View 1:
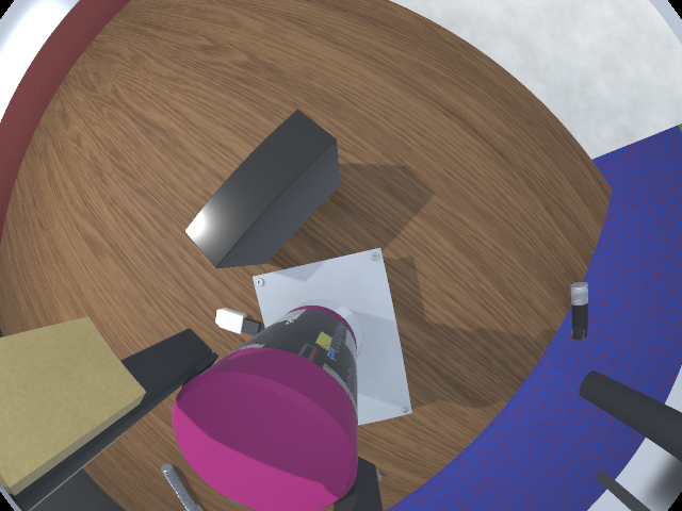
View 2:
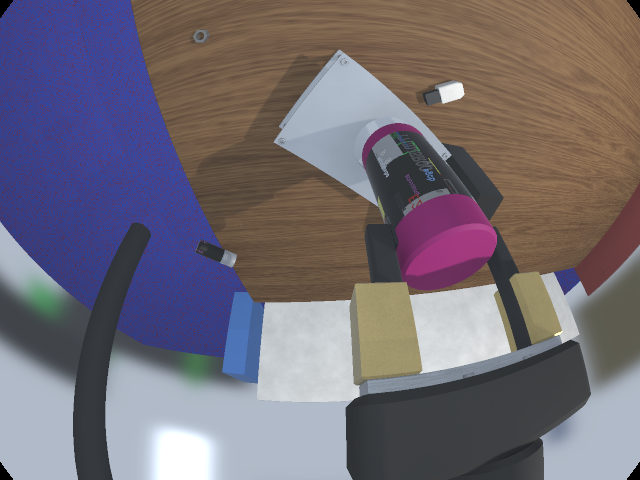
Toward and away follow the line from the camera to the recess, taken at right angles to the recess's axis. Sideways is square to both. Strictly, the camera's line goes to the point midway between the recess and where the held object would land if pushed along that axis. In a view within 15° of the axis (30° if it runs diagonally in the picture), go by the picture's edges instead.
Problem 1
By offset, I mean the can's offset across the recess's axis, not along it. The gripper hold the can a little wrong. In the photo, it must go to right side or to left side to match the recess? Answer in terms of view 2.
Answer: Left side
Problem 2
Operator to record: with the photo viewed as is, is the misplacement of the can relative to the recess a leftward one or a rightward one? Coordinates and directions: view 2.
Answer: Rightward
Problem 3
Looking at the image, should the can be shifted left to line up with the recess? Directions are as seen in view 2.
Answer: Yes
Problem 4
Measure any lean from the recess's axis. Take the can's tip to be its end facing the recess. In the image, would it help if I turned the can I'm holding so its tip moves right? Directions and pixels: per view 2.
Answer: Yes
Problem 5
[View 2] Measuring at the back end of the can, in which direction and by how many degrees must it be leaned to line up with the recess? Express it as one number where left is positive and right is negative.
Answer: +2°
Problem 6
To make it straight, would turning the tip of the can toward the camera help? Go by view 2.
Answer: No
